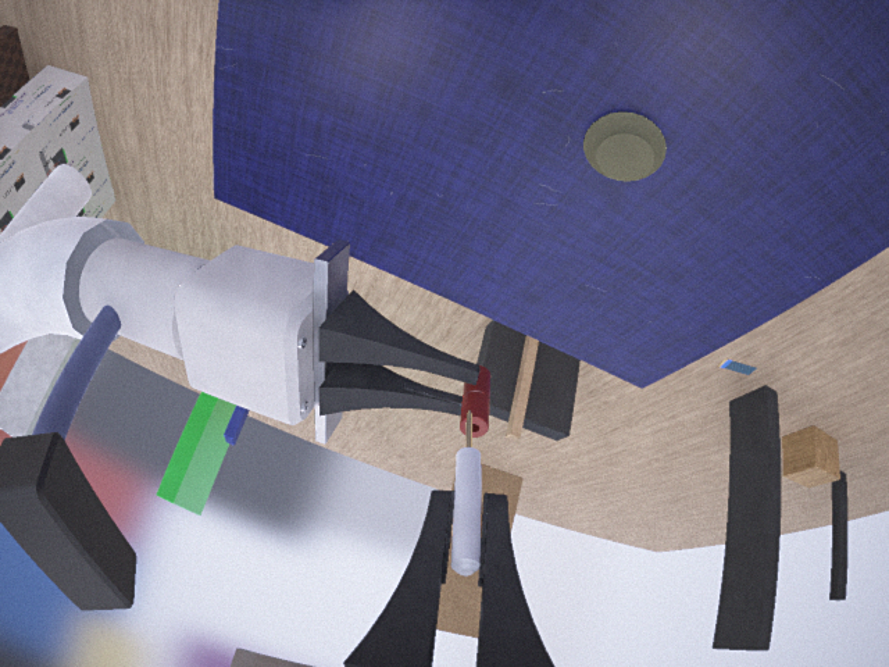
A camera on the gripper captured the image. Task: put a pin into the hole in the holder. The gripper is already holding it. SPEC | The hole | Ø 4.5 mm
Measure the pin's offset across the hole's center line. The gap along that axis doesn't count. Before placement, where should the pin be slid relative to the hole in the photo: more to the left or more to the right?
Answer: It should be slid more to the right.

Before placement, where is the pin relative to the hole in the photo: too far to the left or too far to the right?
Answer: It's too far to the left.

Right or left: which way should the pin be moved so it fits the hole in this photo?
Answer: right

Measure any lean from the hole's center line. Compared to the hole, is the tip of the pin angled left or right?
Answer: Left.

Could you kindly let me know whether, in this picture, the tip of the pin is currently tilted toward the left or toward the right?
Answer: The tip is tilted toward the left.

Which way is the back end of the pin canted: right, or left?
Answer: It's canted right.

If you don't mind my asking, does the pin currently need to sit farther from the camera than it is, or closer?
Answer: farther
